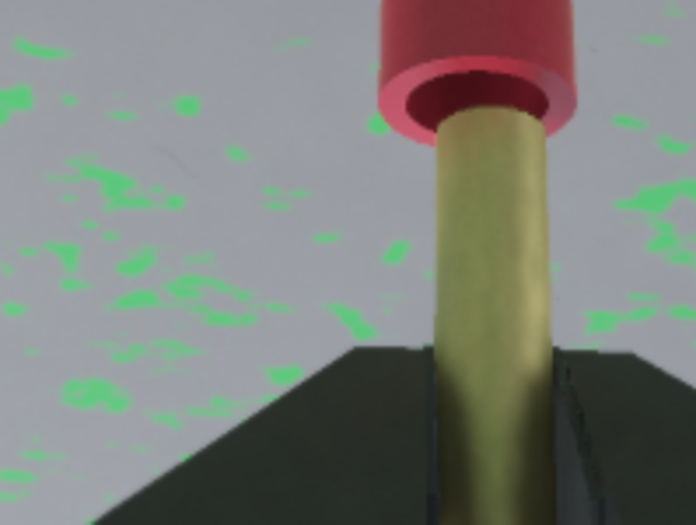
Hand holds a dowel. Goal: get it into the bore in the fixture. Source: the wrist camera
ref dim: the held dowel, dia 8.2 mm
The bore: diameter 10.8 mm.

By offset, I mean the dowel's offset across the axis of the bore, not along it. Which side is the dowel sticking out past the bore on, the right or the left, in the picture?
right

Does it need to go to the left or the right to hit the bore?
left

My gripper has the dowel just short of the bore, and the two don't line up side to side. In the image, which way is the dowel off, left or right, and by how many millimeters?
Right, 1 mm
